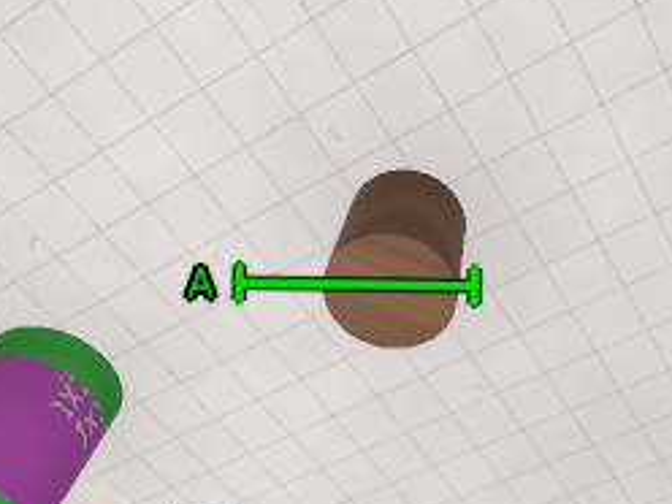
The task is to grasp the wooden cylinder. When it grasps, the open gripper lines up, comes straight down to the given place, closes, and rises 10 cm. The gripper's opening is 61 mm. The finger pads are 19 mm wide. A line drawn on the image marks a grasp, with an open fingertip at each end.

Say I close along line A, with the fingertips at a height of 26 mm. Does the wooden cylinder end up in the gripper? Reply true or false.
true
